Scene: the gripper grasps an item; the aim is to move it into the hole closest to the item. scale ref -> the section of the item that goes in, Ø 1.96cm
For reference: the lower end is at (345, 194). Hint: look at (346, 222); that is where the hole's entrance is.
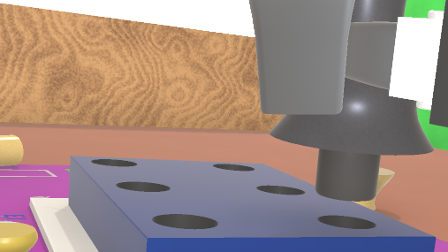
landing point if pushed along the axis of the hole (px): (341, 226)
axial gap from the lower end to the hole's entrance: 10.6 mm

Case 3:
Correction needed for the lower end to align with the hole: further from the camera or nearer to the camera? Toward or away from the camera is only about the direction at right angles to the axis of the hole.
further
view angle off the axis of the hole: 78°

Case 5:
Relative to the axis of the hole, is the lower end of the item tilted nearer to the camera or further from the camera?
further
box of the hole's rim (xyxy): [317, 215, 376, 229]
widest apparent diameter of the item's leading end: 58 px
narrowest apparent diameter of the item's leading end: 12 px
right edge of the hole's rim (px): (376, 225)
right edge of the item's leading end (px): (374, 197)
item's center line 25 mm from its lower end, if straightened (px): (354, 116)

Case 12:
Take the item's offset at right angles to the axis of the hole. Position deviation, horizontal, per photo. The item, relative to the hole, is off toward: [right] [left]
Left
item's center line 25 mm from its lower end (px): (353, 116)

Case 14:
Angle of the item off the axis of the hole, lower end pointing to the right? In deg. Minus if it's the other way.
0
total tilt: 3°
